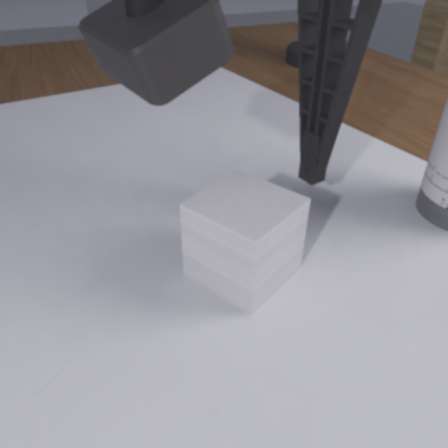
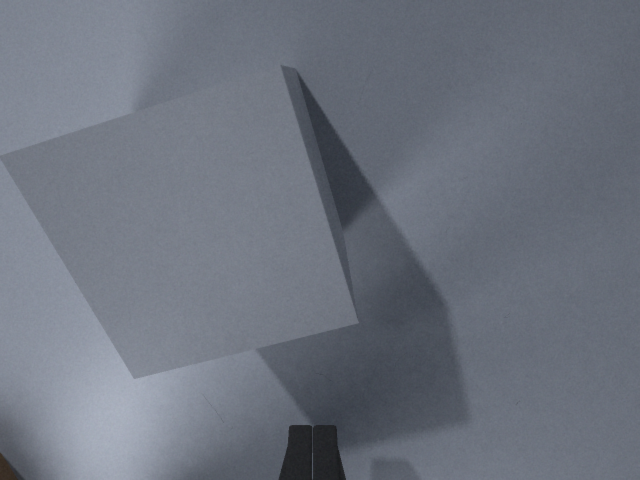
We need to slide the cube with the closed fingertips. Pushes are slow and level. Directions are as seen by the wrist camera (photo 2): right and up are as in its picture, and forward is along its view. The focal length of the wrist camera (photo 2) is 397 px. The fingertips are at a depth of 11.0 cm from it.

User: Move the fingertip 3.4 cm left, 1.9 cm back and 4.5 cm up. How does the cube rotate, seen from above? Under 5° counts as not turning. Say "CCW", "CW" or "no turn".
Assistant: CW
